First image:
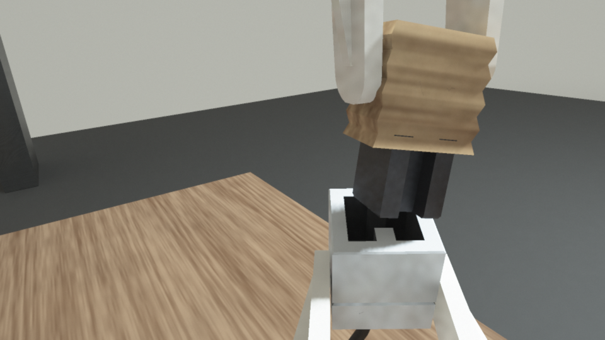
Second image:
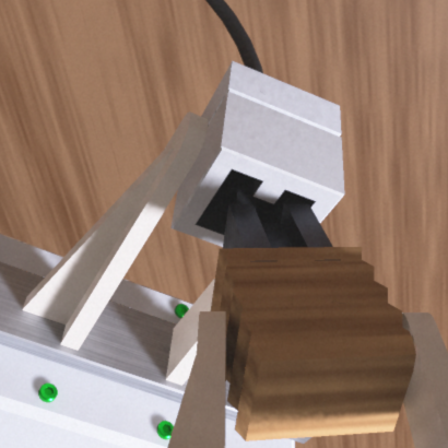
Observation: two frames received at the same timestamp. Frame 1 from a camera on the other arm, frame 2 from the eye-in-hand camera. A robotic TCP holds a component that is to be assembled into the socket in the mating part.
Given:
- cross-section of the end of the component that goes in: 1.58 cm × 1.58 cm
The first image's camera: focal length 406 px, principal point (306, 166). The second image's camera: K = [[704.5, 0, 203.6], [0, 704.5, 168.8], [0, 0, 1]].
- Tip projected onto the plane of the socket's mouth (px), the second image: (263, 221)
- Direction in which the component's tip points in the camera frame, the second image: [-0.17, -0.49, 0.86]
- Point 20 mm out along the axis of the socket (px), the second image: (247, 296)
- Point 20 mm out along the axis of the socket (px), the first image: (386, 148)
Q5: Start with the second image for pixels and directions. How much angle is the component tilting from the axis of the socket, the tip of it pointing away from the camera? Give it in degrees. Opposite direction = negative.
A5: 14.5
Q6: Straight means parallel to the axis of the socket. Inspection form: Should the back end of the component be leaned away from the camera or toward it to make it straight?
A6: The back end should be leaned 14.5° away from the camera.
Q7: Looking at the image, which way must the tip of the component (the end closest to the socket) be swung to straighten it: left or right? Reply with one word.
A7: right
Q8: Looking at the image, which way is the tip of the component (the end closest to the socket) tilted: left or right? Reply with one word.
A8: left
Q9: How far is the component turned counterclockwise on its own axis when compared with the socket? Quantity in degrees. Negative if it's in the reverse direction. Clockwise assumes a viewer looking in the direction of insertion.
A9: 16.4
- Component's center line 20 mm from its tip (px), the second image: (290, 302)
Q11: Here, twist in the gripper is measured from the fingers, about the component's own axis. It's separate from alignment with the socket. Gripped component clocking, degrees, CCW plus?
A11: -7.3°
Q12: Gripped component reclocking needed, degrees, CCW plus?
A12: +7.3°
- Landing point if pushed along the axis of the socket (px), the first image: (392, 219)
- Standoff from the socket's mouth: 3.9 mm
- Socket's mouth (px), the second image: (253, 213)
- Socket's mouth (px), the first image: (381, 216)
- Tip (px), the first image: (393, 207)
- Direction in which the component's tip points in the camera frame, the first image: [-0.13, 0.97, 0.22]
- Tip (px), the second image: (262, 236)
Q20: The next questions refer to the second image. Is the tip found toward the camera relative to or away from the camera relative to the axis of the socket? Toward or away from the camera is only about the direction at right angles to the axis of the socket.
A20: Away
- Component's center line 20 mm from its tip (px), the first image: (408, 126)
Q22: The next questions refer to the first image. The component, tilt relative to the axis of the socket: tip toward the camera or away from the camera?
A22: Toward
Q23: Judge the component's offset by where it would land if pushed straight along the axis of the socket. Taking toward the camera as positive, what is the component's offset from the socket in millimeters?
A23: 0.6 mm
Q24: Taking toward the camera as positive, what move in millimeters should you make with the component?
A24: -0.6 mm
